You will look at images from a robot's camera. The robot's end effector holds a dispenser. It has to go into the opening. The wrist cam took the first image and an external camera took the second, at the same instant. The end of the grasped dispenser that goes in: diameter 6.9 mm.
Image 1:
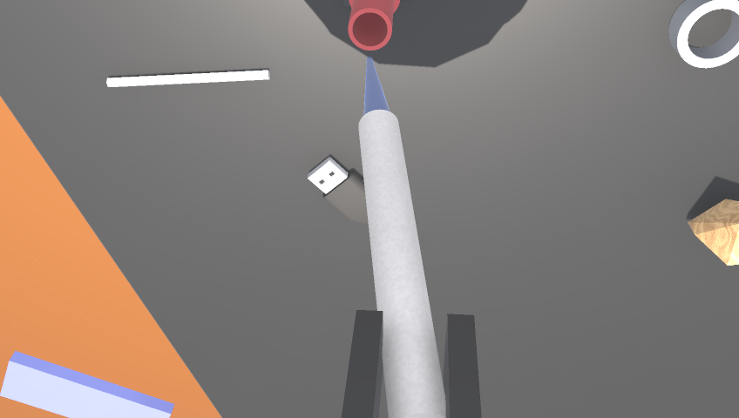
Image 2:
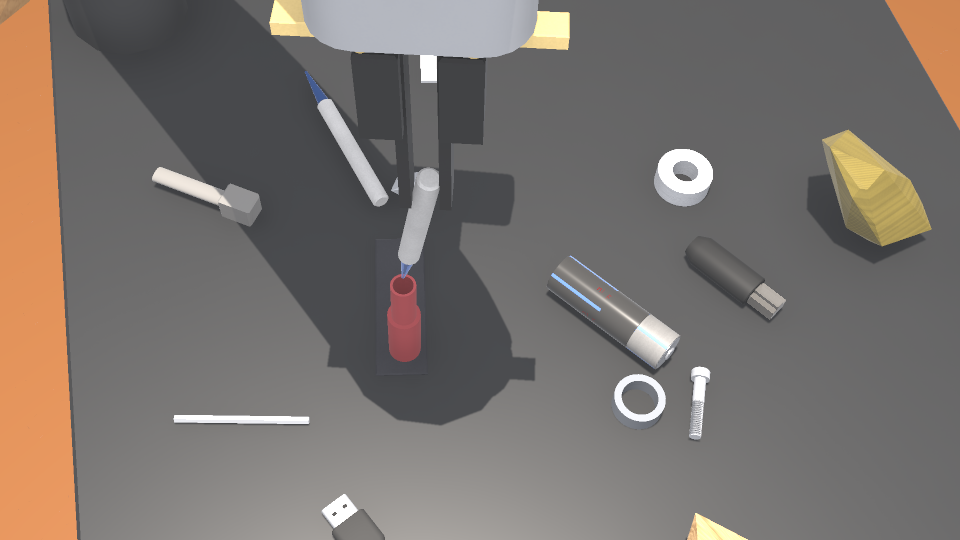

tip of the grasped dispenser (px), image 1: (369, 58)

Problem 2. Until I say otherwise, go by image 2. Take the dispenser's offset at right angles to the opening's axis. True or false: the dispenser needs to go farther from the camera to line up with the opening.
True
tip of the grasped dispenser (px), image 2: (403, 277)
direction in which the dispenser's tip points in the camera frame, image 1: [-0.08, -0.71, 0.70]

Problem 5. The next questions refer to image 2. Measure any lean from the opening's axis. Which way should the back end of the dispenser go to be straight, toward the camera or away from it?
Away from the camera, by 10°.

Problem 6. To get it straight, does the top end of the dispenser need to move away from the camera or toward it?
Away

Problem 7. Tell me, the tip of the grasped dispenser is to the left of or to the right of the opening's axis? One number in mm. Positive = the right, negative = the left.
0.0
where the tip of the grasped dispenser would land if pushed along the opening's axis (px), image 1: (371, 40)
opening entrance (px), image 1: (370, 29)
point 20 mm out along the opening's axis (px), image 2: (402, 262)
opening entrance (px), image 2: (403, 285)
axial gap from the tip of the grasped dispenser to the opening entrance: 12.3 mm
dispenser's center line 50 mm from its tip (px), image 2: (414, 234)
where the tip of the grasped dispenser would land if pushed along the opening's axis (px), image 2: (403, 291)

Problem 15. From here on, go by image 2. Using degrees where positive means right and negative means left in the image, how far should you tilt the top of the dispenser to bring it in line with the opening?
-6°
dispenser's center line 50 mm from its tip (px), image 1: (387, 194)
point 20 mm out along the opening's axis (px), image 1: (366, 60)

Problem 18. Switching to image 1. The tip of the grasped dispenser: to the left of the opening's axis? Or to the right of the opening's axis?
right
